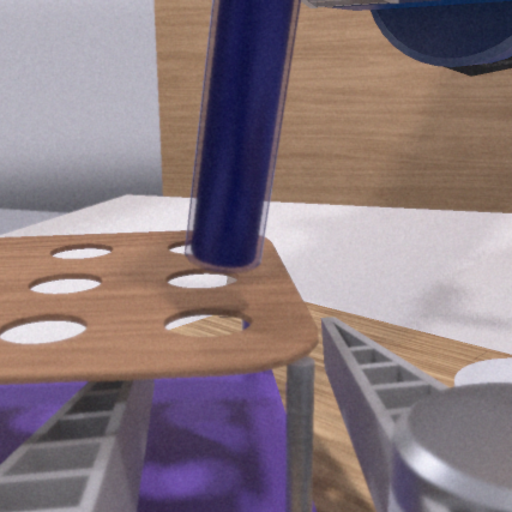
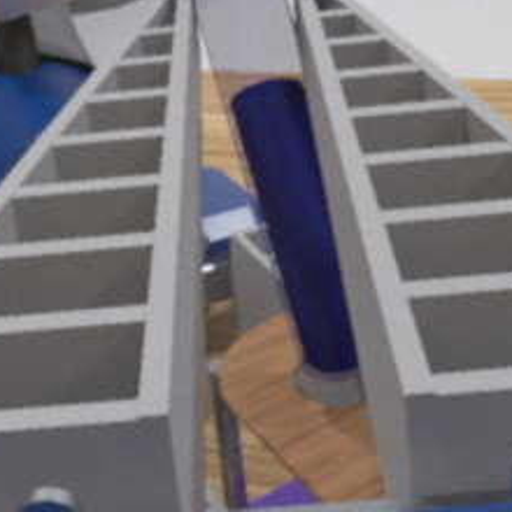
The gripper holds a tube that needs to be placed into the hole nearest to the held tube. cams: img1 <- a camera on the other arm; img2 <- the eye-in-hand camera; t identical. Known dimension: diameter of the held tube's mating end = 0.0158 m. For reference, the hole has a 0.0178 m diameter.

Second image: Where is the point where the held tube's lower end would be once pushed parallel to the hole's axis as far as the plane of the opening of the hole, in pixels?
(345, 403)

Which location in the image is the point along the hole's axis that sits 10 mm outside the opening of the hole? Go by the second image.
(333, 332)

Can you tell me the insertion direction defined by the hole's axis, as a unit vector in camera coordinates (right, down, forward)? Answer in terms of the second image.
[0.11, 0.95, 0.29]

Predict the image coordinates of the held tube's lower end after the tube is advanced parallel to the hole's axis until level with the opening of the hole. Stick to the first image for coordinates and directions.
(223, 309)

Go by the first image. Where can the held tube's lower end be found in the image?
(221, 261)

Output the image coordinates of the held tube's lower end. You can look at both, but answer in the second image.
(341, 355)

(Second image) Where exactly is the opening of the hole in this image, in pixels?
(337, 376)

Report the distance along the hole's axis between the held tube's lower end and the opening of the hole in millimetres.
10.5 mm

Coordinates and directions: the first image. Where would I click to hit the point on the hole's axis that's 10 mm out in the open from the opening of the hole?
(206, 273)

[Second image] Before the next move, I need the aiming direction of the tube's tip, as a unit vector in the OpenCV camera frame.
[0.27, 0.92, 0.28]

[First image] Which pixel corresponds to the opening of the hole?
(207, 321)

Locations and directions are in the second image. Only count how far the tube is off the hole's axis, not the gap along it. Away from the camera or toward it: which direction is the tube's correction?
Away from the camera.

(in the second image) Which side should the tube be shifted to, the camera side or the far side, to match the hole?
The far side, 7.9 mm.

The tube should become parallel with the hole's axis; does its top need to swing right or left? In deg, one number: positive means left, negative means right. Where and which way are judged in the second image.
-9

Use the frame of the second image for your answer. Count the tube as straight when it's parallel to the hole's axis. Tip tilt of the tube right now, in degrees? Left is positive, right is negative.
-9°

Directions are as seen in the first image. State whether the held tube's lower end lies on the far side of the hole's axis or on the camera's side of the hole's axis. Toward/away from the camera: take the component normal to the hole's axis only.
Far side

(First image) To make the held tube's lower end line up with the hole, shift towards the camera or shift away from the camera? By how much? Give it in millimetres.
Towards, 7.3 mm

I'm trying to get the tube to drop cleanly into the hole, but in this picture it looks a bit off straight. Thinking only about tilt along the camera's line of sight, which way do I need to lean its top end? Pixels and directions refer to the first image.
Away from the camera

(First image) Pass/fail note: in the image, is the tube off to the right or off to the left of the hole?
Off to the right

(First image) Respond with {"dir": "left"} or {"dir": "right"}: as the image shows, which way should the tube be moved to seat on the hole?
{"dir": "left"}
